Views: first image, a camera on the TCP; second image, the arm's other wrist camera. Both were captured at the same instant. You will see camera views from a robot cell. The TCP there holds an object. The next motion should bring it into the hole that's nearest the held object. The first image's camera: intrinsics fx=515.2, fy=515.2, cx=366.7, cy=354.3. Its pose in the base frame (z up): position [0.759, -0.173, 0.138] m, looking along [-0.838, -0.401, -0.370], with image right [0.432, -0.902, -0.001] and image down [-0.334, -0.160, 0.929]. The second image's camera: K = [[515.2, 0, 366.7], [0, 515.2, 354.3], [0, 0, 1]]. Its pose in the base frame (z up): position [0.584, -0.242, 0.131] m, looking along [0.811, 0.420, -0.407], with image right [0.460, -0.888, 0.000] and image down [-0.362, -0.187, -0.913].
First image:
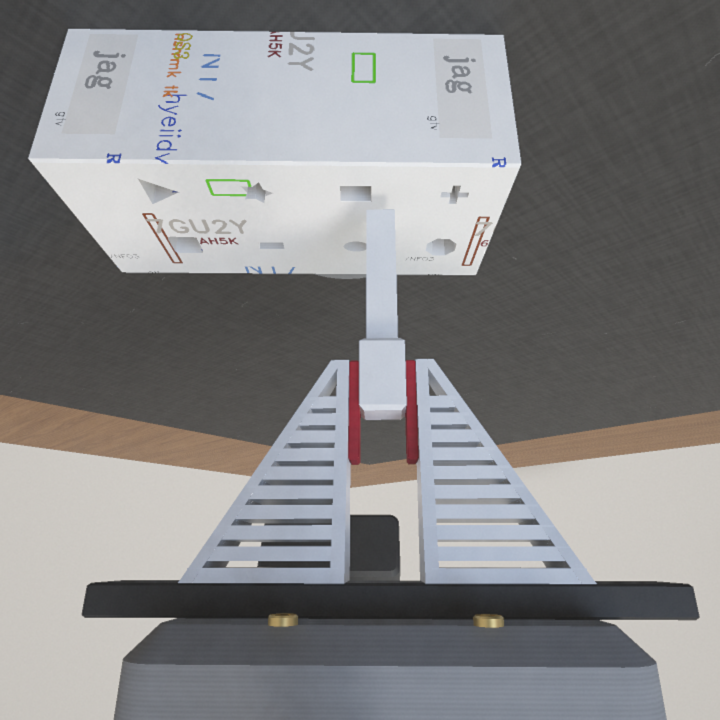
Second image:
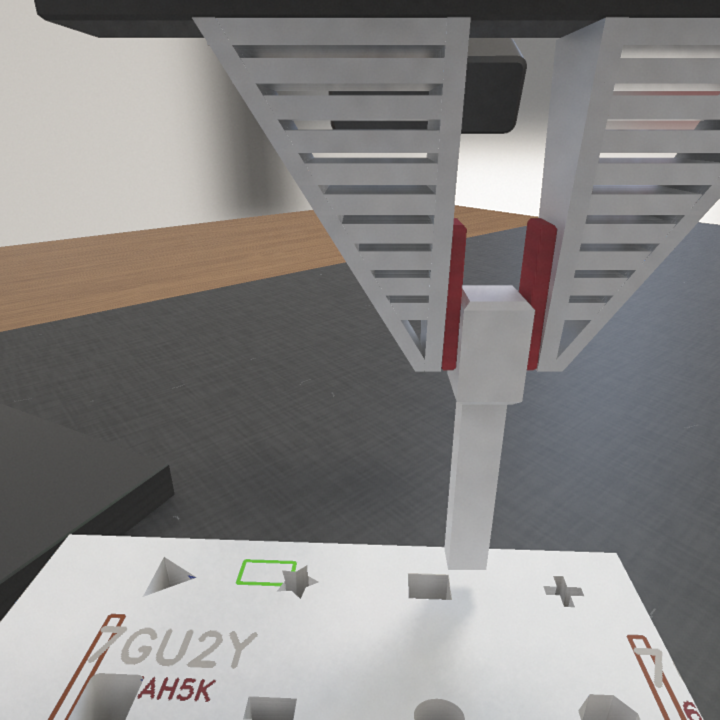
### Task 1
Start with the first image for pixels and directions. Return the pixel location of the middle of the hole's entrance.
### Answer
(355, 193)
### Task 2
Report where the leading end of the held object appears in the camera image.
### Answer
(380, 214)
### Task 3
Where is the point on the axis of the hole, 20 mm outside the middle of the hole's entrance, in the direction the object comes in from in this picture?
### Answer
(355, 258)
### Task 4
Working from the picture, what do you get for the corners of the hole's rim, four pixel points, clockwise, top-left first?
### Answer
(339, 186), (371, 186), (371, 201), (340, 201)
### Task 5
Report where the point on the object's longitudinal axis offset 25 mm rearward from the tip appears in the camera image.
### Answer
(381, 298)
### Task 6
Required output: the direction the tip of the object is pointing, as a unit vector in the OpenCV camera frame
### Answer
[0.00, -0.93, 0.37]
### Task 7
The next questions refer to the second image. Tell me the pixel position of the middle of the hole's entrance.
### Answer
(429, 586)
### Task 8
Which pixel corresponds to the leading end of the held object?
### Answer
(464, 561)
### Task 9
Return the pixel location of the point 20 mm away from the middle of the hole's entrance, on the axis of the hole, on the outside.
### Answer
(434, 506)
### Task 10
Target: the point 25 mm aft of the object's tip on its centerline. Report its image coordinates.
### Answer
(475, 454)
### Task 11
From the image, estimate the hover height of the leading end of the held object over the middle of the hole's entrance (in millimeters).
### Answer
6.6 mm
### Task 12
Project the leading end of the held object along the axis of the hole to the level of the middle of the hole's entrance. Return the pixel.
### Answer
(462, 586)
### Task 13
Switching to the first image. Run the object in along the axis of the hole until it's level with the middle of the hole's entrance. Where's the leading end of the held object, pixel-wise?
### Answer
(380, 193)
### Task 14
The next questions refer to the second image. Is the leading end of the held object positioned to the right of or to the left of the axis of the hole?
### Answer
Right
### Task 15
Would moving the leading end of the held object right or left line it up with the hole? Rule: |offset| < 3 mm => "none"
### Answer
Left
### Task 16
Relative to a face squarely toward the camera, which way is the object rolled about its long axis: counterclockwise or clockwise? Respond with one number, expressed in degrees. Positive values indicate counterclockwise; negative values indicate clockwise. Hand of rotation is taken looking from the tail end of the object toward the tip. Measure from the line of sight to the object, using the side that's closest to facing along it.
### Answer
14
